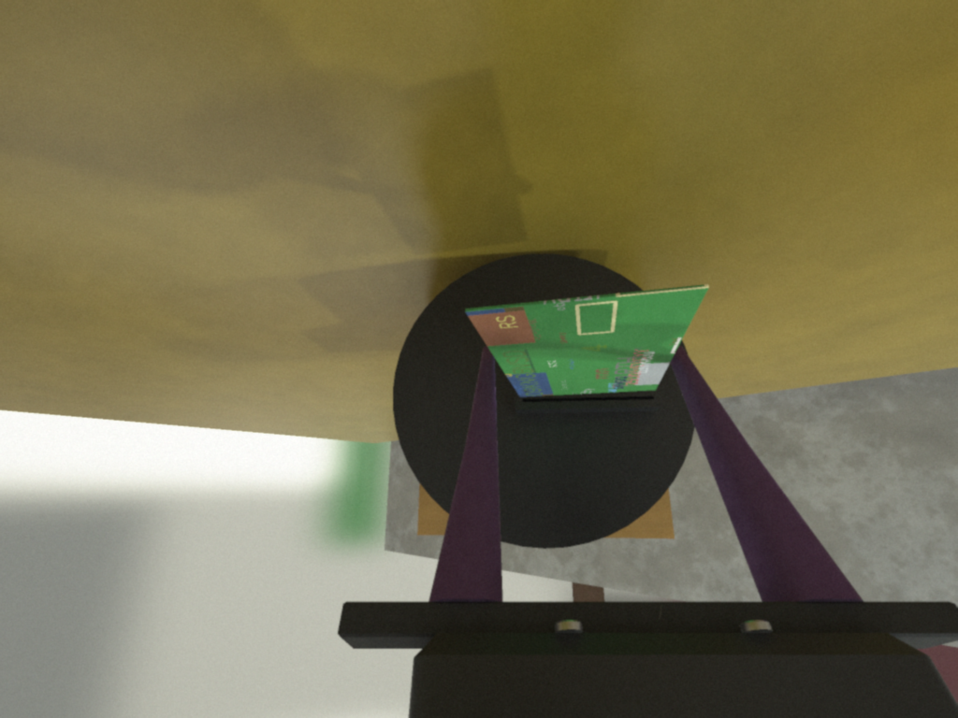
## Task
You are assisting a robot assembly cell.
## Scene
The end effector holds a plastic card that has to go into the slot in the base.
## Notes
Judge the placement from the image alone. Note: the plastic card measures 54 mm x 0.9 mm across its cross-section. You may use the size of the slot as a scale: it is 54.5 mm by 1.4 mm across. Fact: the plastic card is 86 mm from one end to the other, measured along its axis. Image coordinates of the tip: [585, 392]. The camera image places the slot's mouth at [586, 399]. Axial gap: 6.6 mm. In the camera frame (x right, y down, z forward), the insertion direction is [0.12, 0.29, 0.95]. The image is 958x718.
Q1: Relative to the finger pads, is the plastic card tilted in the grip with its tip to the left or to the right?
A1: right
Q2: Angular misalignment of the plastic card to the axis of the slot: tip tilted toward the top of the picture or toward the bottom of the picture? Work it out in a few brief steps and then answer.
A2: Tip at [585, 392]
50 mm back along its center line: [582, 351]
If it were straight, that would be at [604, 356]
The difference has a component of 6.3 px toward the top of the picture
At about 3.16 px/mm, that's 6.3 / 3.16 = 2.0 mm
Its rear end leans asin(2.0 / 50) = 2° that way, so its tip points toward the bottom of the picture
=> down
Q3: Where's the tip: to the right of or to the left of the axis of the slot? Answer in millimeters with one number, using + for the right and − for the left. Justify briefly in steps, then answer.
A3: Tip at [585, 392], slot at [586, 399]
Gap along the axis ≈ 6.6 mm
Pushed straight in, it lands at [583, 396]
Its miss has a component of 3.2 px to the left
Scale that way ≈ 2.41 px/mm
Offset = 3.2 / 2.41 = 1.3 mm
=> -1.3
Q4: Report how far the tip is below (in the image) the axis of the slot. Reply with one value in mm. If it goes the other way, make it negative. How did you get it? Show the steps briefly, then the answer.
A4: Tip at [585, 392], slot at [586, 399]
Gap along the axis ≈ 6.6 mm
Pushed straight in, it lands at [583, 396]
Its miss has a component of 3.1 px toward the top of the picture
Scale that way ≈ 2.32 px/mm
Offset = 3.1 / 2.32 = 1.3 mm
=> -1.3
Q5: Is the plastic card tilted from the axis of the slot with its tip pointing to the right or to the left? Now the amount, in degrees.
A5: right, 7°
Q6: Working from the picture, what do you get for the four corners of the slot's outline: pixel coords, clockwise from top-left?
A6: [524, 398], [651, 396], [651, 399], [524, 402]
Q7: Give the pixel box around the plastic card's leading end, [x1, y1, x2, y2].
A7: [523, 388, 651, 396]
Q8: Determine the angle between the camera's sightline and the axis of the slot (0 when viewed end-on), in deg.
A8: 13°
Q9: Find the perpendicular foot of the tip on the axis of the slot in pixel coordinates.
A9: [588, 395]
